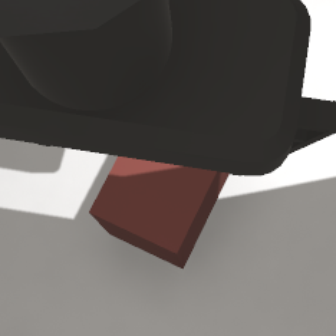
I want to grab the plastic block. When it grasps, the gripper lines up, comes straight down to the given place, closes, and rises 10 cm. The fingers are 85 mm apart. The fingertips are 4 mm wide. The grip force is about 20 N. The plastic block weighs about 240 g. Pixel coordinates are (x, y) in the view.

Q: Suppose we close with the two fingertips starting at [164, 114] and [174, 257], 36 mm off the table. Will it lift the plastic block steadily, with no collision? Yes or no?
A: No
